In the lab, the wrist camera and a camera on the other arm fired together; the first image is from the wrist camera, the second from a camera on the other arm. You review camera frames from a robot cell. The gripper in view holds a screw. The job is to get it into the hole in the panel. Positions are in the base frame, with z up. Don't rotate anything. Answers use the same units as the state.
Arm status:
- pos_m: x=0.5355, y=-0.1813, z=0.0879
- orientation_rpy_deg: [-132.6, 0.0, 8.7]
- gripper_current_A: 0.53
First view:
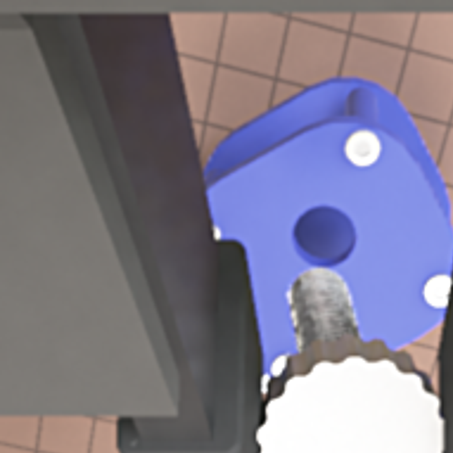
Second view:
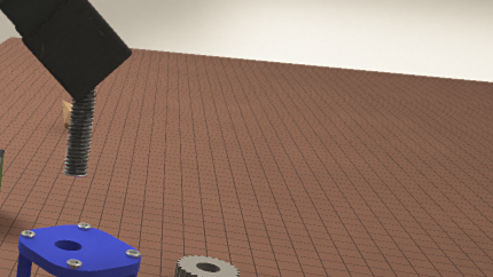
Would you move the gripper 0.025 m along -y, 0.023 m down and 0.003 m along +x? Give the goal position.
x=0.5385, y=-0.2063, z=0.0649
